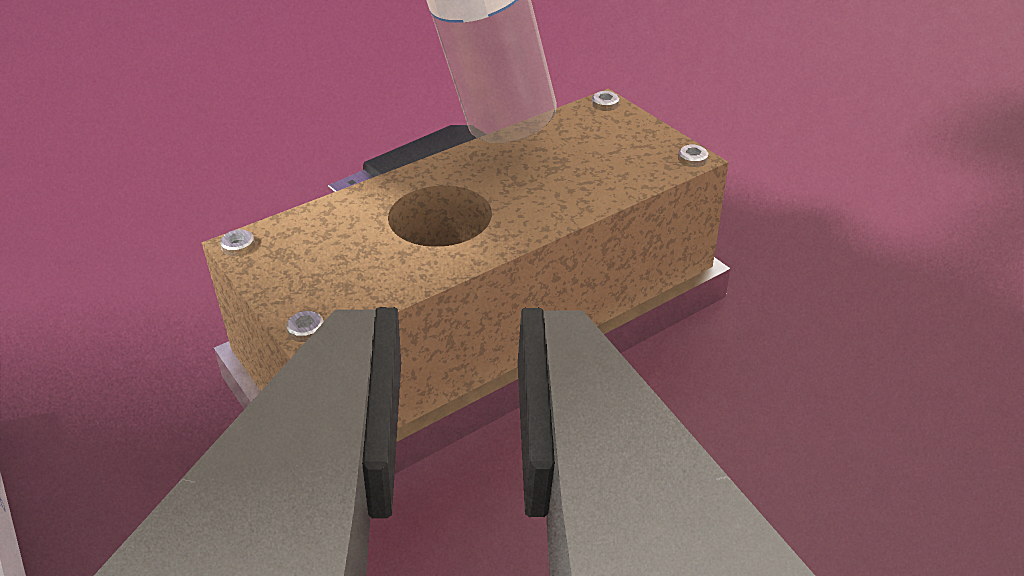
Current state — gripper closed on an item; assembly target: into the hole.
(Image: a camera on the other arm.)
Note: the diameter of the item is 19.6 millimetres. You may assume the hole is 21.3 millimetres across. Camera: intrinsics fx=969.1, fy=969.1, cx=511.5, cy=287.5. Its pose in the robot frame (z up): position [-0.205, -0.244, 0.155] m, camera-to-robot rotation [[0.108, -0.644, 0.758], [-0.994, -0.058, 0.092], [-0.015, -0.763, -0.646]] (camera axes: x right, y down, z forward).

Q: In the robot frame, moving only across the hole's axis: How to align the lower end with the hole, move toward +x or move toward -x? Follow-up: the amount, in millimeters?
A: 22.7 mm -x
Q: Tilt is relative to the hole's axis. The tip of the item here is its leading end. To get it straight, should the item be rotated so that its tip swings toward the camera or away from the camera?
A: Toward the camera
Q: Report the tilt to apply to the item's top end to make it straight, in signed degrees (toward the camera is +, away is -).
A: -3°
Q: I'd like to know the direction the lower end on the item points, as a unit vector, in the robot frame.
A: [0.08, -0.21, -0.97]
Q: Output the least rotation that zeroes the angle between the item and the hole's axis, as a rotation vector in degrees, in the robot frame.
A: [12, 5, 0]
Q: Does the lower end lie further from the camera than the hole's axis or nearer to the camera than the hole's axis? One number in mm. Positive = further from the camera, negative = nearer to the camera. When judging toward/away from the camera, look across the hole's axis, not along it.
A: 20.4
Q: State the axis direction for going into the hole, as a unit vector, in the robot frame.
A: [0.00, 0.00, -1.00]
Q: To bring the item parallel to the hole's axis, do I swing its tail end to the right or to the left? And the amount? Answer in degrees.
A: 13 degrees right
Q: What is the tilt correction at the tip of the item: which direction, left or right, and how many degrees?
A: Left, 13°
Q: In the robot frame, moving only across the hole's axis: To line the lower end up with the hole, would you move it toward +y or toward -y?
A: +y
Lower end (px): (513, 118)
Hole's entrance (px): (440, 214)
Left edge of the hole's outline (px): (388, 217)
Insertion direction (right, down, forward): [0.01, 0.76, 0.65]
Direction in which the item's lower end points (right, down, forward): [0.24, 0.70, 0.67]
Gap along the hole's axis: 10.0 mm
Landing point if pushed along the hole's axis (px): (513, 157)
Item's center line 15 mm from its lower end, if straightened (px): (512, 54)
